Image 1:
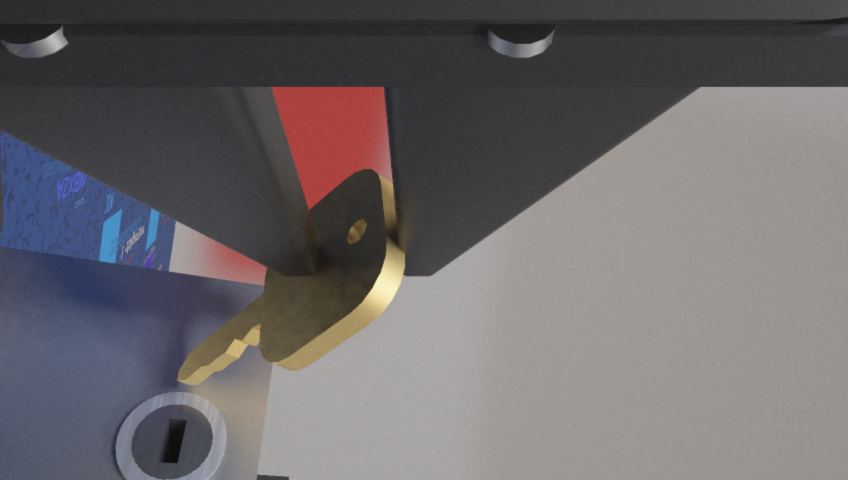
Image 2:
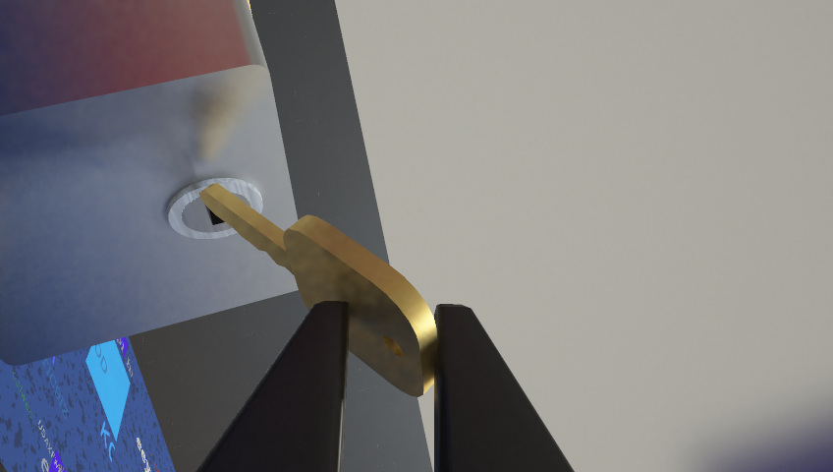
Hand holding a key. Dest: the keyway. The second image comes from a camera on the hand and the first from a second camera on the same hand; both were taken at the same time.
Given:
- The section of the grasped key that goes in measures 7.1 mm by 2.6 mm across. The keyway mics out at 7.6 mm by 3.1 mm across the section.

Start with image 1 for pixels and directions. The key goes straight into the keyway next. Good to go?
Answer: No. Tilt the key's rear end 31 deg left and 4 deg towards the camera, pivoting on its tip. Shift the key 0.2 cm left and 1.0 cm towards the camera. Then guide it straight in.
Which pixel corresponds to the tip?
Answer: (184,377)
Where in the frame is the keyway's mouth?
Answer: (173,440)
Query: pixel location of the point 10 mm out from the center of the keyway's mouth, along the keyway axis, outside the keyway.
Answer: (172,421)
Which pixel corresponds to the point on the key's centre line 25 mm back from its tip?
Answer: (271,310)
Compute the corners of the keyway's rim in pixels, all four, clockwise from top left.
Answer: (168,418), (187,420), (177,463), (158,462)
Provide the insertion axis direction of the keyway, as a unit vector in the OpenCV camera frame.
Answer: [-0.32, 0.55, 0.77]
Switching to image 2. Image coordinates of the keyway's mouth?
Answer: (216,212)
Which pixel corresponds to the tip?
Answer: (206,193)
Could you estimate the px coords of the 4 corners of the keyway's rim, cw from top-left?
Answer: (204,203), (220,199), (228,221), (212,225)
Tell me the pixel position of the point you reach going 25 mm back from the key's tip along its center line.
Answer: (300,263)
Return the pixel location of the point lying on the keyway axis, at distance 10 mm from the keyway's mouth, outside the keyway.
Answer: (226,255)
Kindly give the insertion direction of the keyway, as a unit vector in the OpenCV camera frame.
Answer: [-0.32, -0.82, 0.48]
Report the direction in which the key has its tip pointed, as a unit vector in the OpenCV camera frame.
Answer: [-0.75, -0.48, 0.46]
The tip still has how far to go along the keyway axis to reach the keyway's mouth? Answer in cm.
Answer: 0.3 cm
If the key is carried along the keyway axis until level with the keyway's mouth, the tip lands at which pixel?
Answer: (203,180)
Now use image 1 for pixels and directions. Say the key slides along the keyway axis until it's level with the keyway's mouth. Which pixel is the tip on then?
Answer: (184,383)
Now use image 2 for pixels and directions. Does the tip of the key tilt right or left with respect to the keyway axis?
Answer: left
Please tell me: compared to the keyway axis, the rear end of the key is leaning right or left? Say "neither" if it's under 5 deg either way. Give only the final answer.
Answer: right
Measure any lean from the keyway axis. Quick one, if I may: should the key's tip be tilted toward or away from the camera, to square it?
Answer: Toward
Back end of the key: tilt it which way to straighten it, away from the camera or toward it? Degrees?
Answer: Away from the camera, 14°
